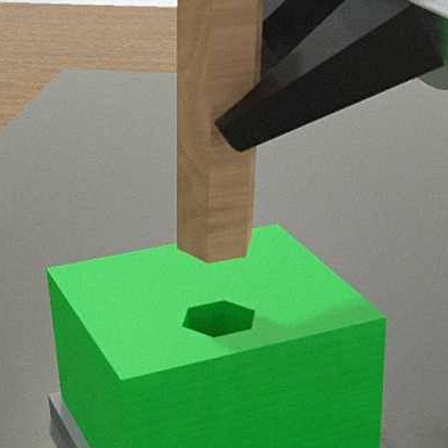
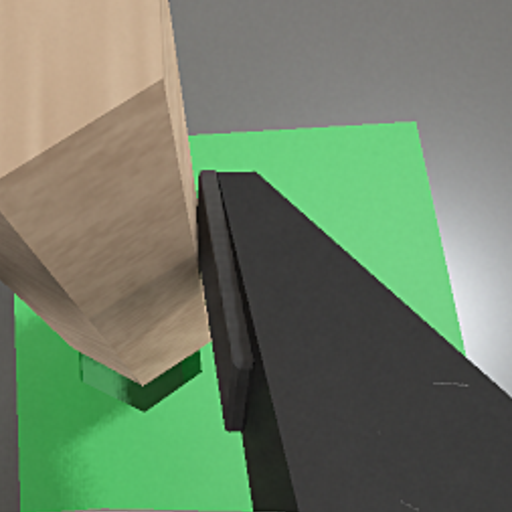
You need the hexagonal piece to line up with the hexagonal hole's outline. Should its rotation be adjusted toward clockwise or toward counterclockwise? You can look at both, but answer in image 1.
It should be adjusted toward counterclockwise.

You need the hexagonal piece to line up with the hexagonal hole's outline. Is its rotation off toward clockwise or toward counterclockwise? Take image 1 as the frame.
It's off toward clockwise.

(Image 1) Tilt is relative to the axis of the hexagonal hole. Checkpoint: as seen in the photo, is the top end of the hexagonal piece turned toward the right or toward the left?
right

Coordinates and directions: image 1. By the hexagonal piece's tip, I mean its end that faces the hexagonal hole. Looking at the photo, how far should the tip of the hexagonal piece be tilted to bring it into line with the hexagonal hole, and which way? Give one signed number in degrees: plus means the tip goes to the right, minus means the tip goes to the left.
3°

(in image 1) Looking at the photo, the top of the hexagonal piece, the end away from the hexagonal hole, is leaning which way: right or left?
right

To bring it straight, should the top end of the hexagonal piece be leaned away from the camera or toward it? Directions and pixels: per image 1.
Lean it 8 degrees away from the camera.

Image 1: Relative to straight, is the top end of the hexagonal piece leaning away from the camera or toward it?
It leans 8 degrees toward the camera.

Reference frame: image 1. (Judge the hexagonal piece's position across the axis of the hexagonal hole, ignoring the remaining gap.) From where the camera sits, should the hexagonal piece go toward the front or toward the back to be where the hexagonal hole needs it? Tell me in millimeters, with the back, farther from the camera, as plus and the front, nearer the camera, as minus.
+1.0 mm
